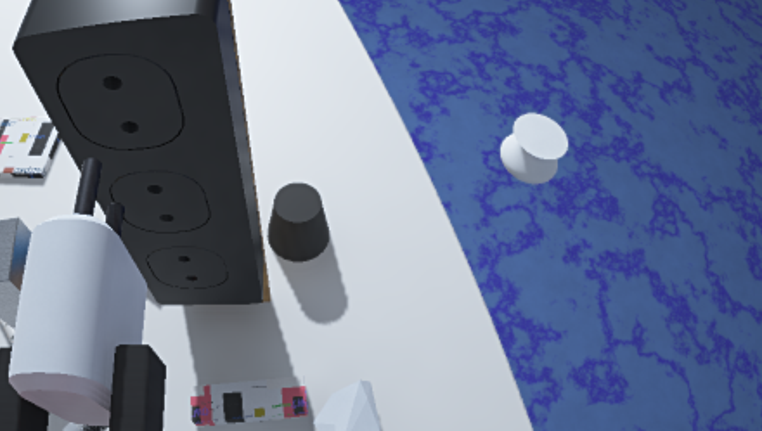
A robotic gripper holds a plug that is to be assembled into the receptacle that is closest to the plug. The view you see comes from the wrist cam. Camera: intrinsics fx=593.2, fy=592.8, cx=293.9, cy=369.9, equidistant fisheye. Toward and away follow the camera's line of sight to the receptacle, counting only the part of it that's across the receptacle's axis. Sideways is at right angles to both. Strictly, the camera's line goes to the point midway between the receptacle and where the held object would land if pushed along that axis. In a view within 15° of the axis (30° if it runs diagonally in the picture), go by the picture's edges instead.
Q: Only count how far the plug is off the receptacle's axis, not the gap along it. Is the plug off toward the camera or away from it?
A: toward
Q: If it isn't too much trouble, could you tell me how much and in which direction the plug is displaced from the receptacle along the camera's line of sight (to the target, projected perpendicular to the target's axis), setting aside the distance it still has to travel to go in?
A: 8.3 mm toward the camera
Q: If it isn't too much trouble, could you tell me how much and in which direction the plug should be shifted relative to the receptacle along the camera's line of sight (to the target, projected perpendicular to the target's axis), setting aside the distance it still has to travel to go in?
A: 8.3 mm away from the camera
